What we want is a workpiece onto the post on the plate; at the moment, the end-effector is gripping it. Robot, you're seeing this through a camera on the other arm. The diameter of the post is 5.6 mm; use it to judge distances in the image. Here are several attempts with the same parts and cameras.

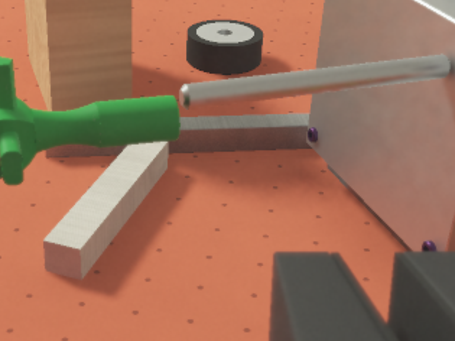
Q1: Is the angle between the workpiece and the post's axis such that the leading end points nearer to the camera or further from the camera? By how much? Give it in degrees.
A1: 4 degrees nearer
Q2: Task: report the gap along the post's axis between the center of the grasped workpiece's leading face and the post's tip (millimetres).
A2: 3

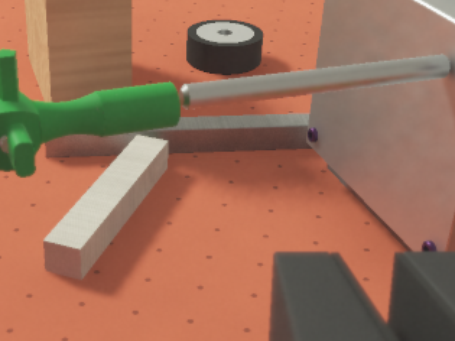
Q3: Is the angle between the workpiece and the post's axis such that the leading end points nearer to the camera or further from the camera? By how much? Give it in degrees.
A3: 2 degrees further
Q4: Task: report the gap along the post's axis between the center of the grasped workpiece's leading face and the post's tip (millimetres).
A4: 2
